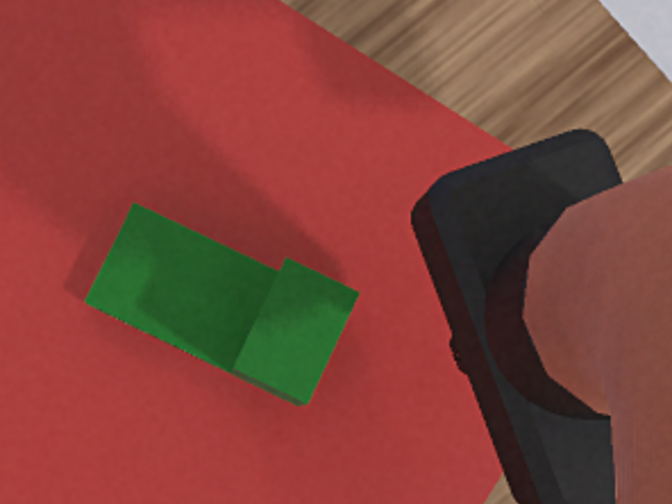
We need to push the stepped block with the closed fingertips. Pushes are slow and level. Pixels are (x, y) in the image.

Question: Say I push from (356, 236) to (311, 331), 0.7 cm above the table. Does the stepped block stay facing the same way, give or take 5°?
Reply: No
